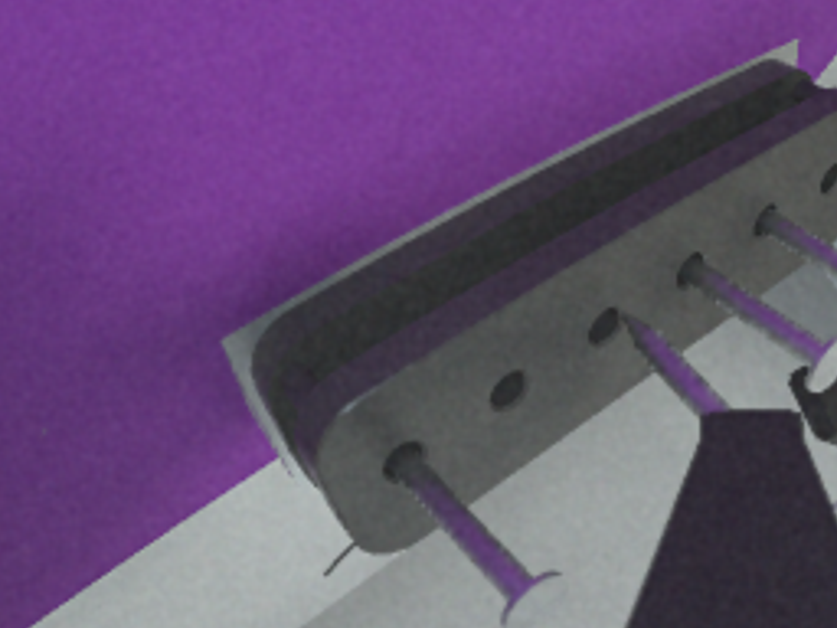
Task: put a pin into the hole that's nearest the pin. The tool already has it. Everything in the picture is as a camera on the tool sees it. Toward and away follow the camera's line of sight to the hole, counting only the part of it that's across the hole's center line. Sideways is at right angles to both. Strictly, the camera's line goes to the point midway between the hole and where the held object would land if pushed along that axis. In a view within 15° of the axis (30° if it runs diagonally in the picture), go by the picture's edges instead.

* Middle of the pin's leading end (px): (623,313)
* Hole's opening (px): (606,327)
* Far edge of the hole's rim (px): (615,334)
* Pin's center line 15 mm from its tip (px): (681,377)
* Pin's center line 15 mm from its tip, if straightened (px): (689,363)
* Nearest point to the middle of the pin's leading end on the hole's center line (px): (614,333)
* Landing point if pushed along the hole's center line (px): (615,307)

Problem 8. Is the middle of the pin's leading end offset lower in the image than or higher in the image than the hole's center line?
Higher

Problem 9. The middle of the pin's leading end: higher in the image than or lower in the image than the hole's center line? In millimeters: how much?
3.4 mm higher

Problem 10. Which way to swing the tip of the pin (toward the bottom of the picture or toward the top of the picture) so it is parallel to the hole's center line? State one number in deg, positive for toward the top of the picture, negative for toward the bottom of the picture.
-9

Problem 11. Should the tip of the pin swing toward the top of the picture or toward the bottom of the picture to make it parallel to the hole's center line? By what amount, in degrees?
9 degrees down
